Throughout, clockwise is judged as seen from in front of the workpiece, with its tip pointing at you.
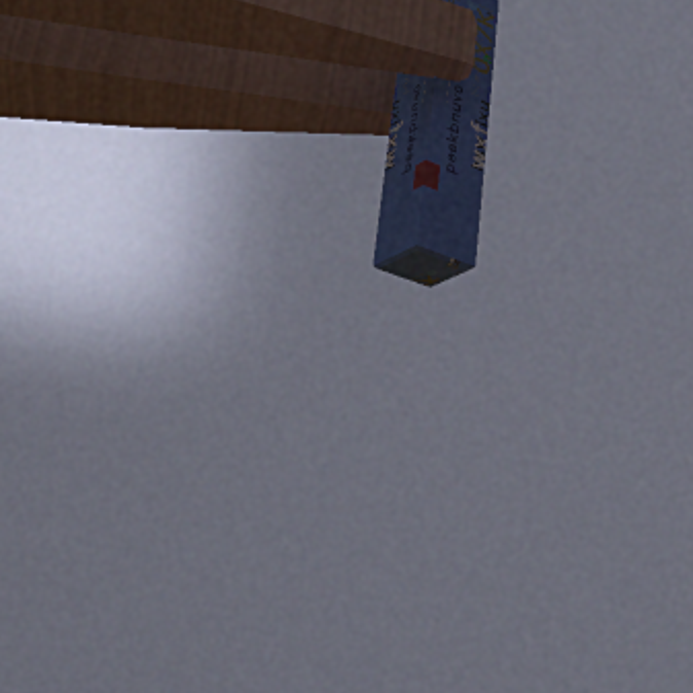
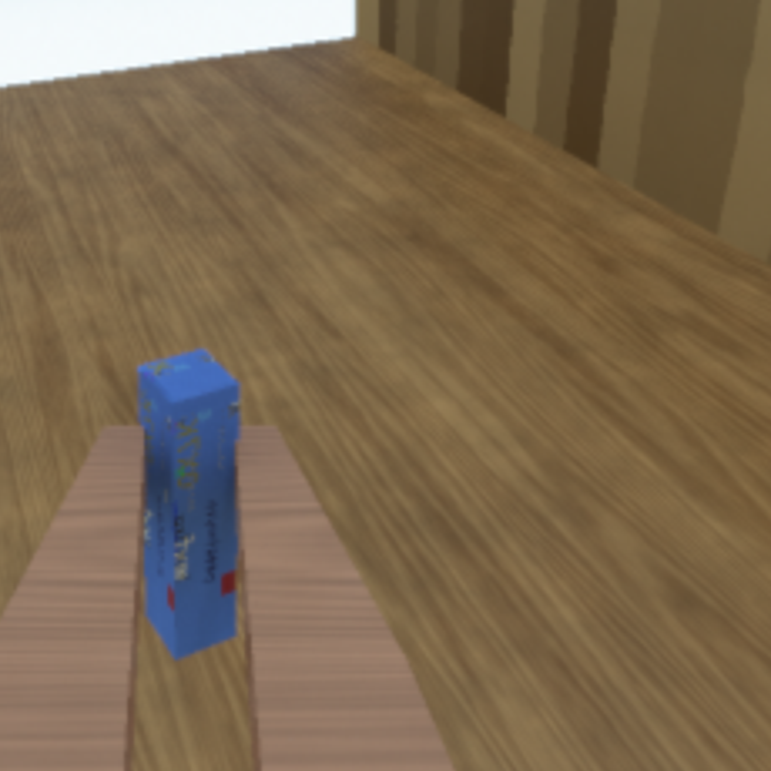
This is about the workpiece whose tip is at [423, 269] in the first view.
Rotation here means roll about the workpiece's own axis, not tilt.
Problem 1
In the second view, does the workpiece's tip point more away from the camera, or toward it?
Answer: away
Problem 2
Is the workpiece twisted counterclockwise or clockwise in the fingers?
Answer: clockwise
